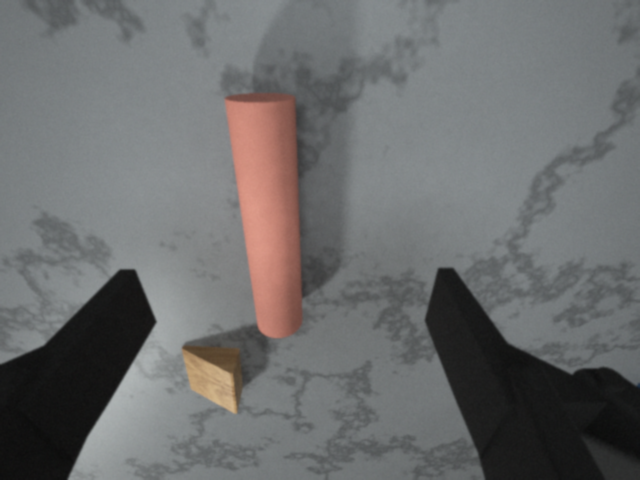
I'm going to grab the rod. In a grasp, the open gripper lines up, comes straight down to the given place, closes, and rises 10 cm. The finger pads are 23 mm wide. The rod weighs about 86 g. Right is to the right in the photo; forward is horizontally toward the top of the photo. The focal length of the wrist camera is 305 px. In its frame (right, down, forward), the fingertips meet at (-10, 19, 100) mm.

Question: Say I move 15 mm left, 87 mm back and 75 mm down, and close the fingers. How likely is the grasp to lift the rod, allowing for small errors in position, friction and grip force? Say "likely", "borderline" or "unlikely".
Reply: likely

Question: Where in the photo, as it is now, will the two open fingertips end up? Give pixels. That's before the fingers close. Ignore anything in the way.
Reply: (215, 316) and (350, 315)

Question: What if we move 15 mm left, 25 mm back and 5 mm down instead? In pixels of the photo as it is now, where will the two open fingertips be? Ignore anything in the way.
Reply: (134, 336) and (376, 335)

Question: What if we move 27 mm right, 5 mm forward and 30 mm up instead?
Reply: (194, 368) and (585, 366)
